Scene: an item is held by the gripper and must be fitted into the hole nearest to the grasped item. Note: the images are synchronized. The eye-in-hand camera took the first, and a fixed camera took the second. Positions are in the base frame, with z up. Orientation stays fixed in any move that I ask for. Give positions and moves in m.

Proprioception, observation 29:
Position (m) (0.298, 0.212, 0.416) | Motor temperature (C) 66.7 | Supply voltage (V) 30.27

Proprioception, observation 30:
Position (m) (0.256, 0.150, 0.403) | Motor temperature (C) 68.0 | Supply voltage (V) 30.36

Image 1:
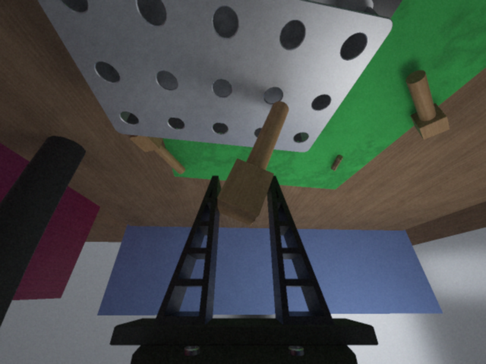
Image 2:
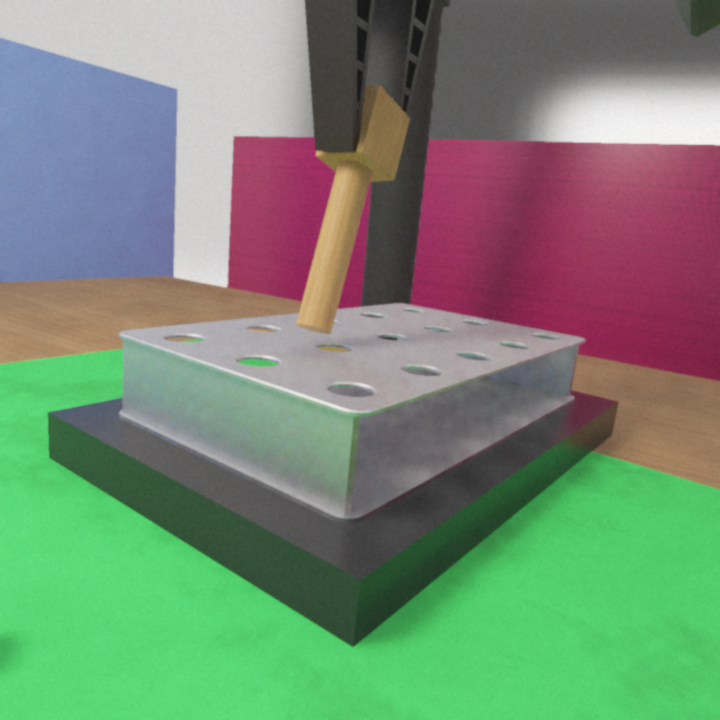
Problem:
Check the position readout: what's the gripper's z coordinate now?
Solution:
0.403 m

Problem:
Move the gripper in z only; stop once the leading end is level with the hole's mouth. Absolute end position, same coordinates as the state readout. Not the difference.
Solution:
(0.256, 0.150, 0.396)
